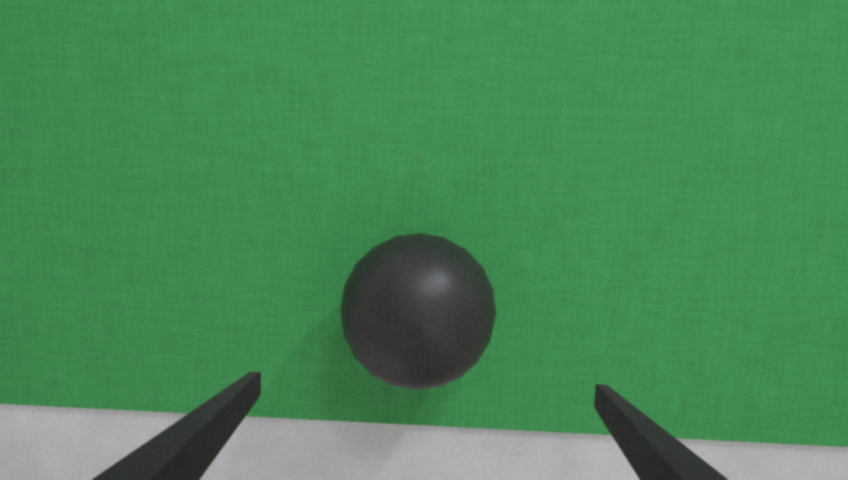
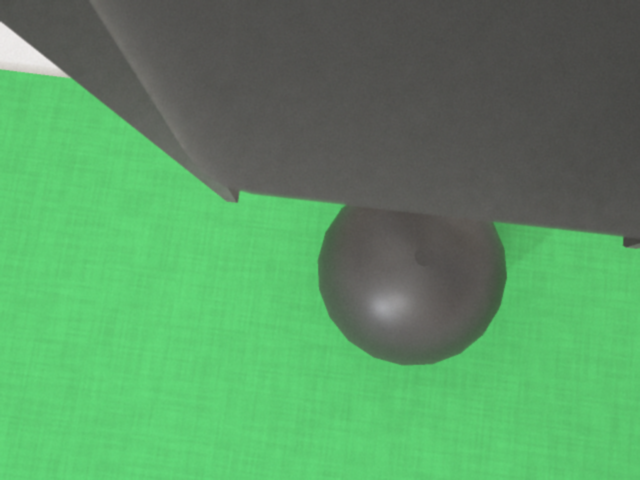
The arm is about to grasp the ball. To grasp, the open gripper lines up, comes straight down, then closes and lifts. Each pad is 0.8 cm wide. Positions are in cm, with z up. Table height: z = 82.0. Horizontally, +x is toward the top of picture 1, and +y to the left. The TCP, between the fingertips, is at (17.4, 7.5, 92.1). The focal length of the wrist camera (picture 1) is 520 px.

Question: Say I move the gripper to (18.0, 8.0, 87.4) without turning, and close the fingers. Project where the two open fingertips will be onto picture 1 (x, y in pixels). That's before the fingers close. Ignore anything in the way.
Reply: (289, 317) and (542, 326)

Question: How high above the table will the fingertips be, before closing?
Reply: 5.4 cm

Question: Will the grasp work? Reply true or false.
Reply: false

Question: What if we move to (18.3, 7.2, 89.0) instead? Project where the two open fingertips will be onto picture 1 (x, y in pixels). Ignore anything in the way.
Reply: (300, 319) and (576, 329)

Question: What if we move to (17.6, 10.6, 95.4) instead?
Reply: (71, 431) and (498, 448)
